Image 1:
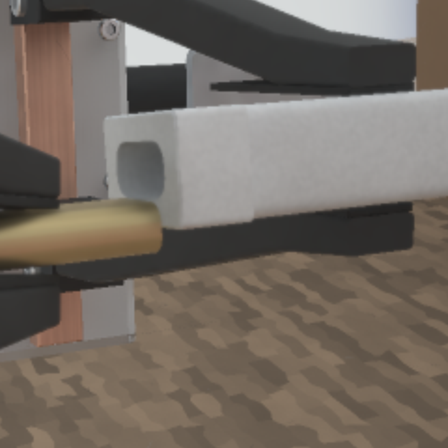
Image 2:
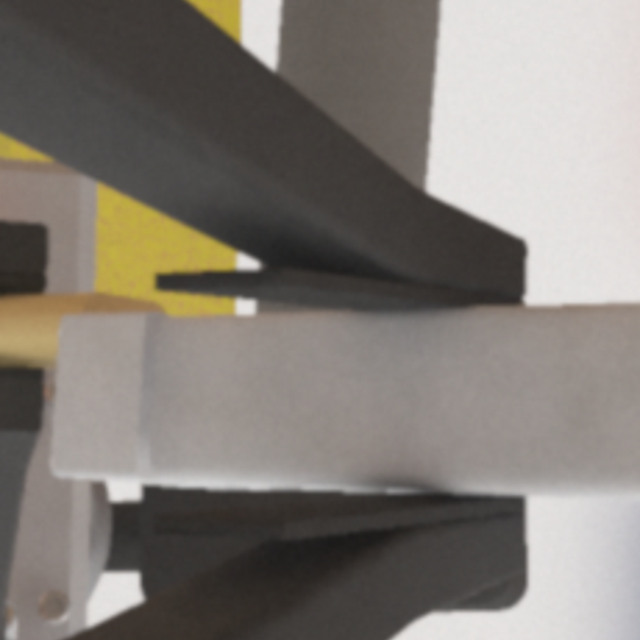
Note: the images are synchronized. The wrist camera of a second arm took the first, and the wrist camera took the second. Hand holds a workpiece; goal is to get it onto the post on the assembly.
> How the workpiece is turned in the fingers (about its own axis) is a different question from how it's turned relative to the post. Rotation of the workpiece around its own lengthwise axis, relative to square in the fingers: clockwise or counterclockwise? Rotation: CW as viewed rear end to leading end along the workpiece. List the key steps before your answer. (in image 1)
Across its leading end, its midline runs from (135, 113) to (143, 226)
Square in the fingers, that would run from (137, 113) to (141, 225)
So it's rolled about 5° clockwise
So: clockwise

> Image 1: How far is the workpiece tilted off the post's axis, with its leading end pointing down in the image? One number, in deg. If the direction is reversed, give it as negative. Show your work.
Leading end at (139, 170)
30 mm back along its center line: (359, 149)
If it were straight, that would be at (360, 148)
The difference has a component of 0.3 px down in the image
At about 8.1 px/mm, that's 0.3 / 8.1 = 0.0 mm
Its rear end leans asin(0.0 / 30) = 0° that way
So: 0

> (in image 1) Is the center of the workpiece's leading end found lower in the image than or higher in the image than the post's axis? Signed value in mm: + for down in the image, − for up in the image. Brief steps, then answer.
Leading end at (139, 170), post at (138, 224)
Gap along the axis ≈ 0.5 mm
Pushed straight on, it lands at (135, 170)
Its miss has a component of 54.1 px up in the image
Scale that way ≈ 8.63 px/mm
Offset = 54.1 / 8.63 = 6.3 mm
So: -6.3
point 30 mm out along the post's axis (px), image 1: (358, 199)
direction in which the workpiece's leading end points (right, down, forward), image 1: [-0.95, 0.11, -0.30]
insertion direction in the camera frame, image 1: [-0.95, 0.11, -0.29]
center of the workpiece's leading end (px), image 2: (128, 404)
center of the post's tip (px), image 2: (127, 330)
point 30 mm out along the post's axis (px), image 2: (439, 323)
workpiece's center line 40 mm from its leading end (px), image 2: (562, 405)
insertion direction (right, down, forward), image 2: [-0.87, 0.00, 0.50]
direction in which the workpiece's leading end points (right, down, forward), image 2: [-0.86, 0.00, 0.50]
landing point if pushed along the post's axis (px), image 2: (123, 404)

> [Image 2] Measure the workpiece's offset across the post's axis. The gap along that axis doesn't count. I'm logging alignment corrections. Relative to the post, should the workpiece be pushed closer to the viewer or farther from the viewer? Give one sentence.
It should be pushed farther from the viewer.

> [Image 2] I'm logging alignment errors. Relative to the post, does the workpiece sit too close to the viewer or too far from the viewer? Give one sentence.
It sits too close to the viewer.
